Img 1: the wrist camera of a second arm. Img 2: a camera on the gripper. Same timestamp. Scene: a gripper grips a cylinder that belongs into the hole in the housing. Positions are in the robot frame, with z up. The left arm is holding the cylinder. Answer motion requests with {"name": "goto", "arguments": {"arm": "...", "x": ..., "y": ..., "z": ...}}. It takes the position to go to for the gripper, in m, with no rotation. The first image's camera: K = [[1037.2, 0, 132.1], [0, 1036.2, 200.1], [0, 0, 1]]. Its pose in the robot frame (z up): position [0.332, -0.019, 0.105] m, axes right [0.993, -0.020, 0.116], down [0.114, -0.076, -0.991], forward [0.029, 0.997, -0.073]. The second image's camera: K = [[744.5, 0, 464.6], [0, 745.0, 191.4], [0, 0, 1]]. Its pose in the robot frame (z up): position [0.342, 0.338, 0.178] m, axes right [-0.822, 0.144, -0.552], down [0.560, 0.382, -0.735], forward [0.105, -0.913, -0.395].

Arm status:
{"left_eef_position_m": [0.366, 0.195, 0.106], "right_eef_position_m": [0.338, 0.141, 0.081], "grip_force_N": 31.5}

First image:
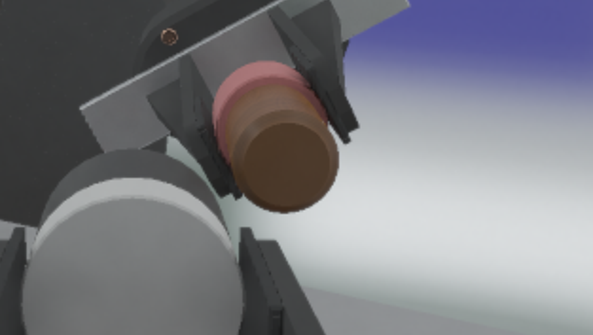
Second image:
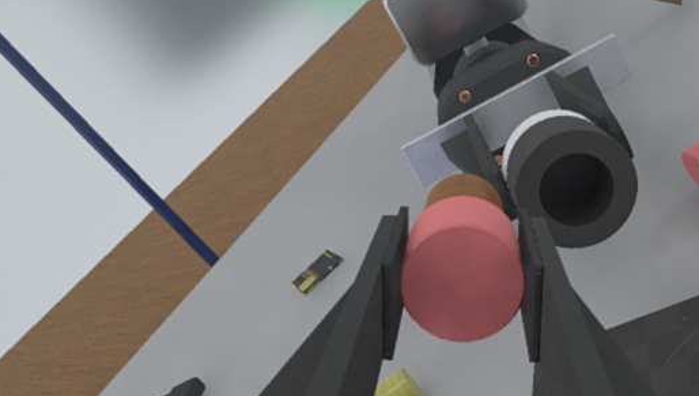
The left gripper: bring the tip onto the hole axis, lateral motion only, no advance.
{"name": "goto", "arguments": {"arm": "left", "x": 0.340, "y": 0.198, "z": 0.091}}

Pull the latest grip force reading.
31.5 N
